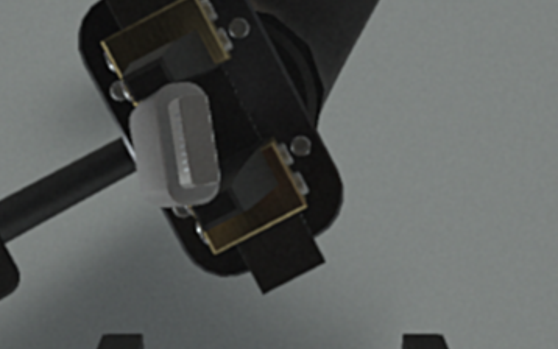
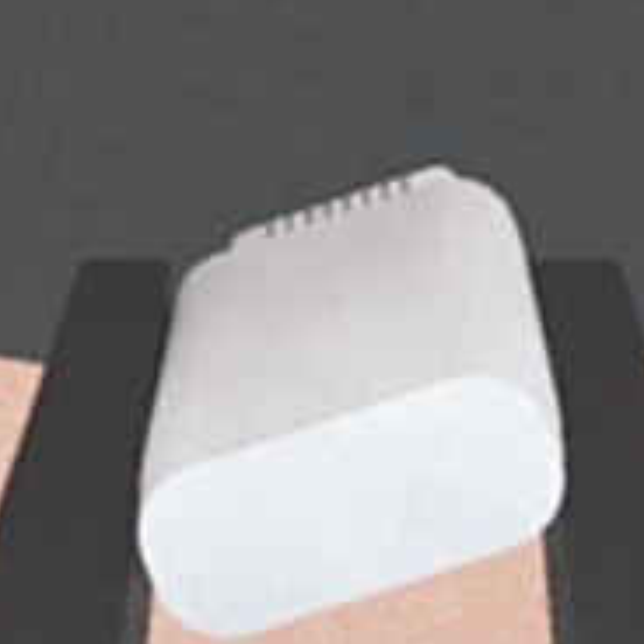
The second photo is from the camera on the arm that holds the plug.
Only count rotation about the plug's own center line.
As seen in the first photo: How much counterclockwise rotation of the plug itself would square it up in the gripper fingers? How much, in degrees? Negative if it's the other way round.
20
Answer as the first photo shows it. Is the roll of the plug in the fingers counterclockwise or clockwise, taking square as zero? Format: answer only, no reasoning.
clockwise
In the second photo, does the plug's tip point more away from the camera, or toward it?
away
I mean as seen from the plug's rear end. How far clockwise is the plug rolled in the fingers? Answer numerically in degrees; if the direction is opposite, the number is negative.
-20
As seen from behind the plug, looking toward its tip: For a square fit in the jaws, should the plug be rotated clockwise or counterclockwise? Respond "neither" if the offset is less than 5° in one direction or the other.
clockwise
